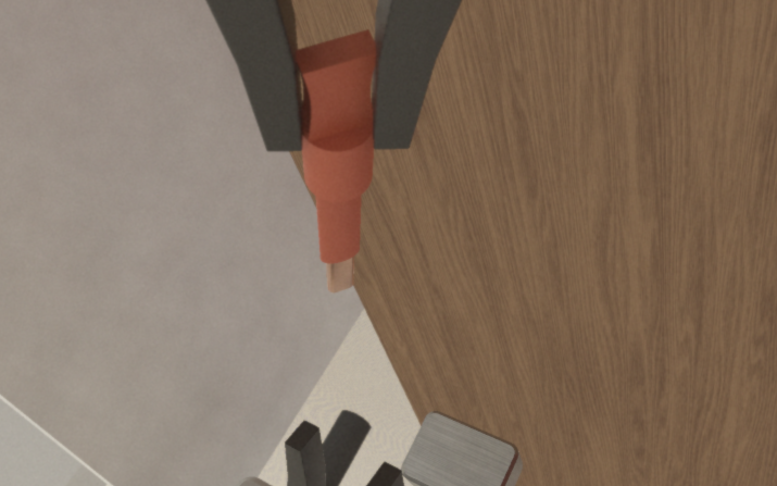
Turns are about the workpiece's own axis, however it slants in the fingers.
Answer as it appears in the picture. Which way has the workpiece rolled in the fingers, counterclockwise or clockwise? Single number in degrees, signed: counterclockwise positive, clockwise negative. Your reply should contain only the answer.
+19
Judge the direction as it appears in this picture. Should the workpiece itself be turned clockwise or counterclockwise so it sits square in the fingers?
clockwise
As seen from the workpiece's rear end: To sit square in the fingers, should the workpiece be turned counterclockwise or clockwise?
clockwise
